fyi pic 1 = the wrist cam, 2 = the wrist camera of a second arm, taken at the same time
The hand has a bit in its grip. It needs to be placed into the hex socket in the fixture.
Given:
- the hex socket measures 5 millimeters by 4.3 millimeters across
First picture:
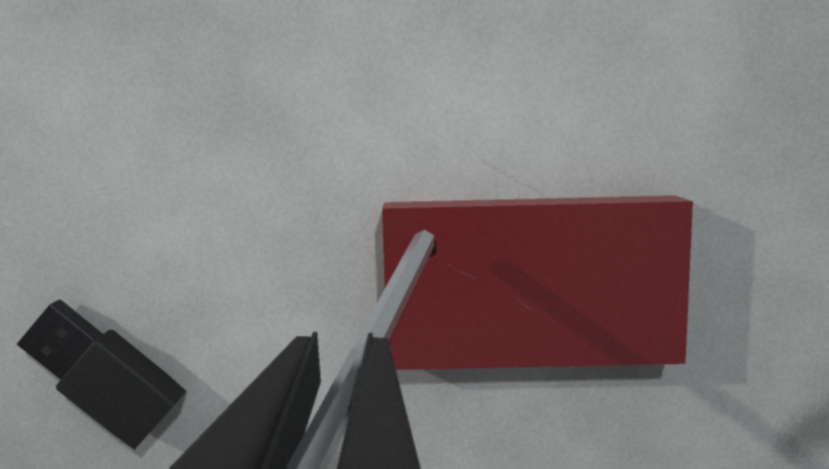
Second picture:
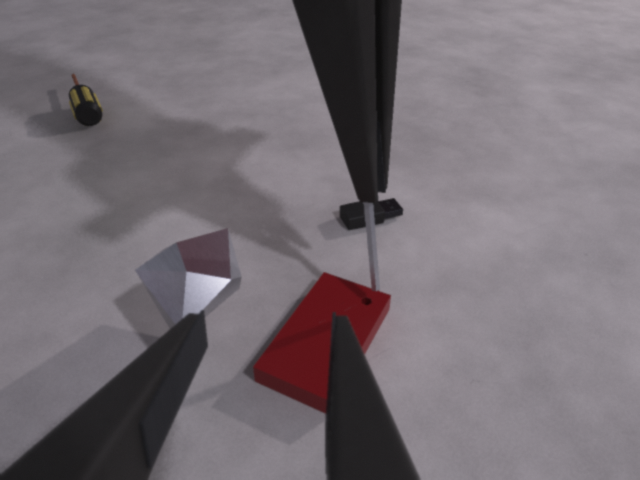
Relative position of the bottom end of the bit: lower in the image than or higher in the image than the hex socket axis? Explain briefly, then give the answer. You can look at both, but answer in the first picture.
Tip at (425, 239), hex socket at (425, 249)
Gap along the axis ≈ 8.6 mm
Pushed straight in, it lands at (424, 231)
Its miss has a component of 18.2 px up in the image
Scale that way ≈ 4.92 px/mm
Offset = 18.2 / 4.92 = 3.7 mm
Final answer: higher

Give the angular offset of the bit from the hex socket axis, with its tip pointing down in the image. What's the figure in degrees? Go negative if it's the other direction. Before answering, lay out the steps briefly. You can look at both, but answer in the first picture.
Tip at (425, 239)
50 mm back along its center line: (337, 409)
If it were straight, that would be at (428, 317)
The difference has a component of 101.1 px down in the image
At about 7.86 px/mm, that's 101.1 / 7.86 = 12.9 mm
Its rear end leans asin(12.9 / 50) = 15° that way, so its tip points up in the image
Final answer: -15

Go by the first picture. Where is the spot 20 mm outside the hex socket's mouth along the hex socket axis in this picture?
(426, 272)

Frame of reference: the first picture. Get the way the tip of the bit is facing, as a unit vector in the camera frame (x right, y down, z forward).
[0.23, -0.42, 0.88]

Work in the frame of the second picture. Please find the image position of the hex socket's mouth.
(366, 300)

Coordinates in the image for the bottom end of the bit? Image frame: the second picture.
(375, 289)

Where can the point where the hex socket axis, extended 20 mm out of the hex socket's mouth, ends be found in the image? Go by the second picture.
(369, 267)

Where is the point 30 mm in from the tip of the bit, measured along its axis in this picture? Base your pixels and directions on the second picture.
(370, 223)

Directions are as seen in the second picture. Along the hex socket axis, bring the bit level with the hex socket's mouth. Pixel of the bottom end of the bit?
(374, 303)
